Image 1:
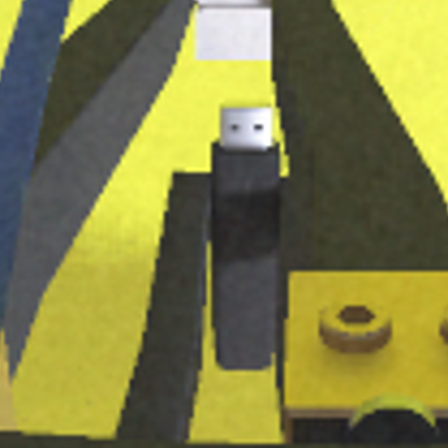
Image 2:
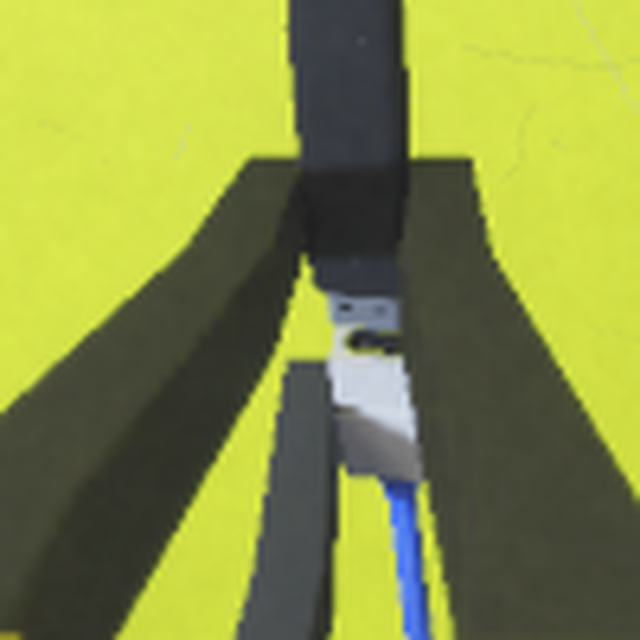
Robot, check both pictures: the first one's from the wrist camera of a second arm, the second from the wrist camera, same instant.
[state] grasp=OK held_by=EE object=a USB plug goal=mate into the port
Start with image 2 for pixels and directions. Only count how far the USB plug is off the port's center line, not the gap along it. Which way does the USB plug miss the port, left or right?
left
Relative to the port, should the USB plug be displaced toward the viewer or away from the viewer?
Away from the viewer
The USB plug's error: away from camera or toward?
Toward the camera.
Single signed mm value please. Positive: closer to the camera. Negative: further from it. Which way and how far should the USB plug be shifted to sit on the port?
-3
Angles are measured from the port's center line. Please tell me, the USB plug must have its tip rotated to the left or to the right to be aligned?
To the right.
